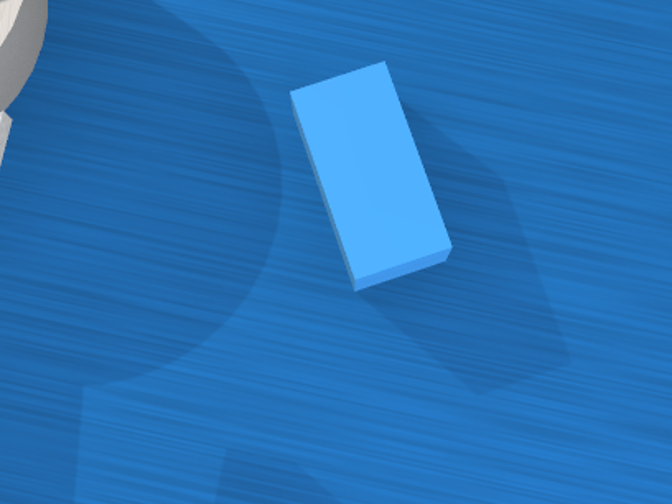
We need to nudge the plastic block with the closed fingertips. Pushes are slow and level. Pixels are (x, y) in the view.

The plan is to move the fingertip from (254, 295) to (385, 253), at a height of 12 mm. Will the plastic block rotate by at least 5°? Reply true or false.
true
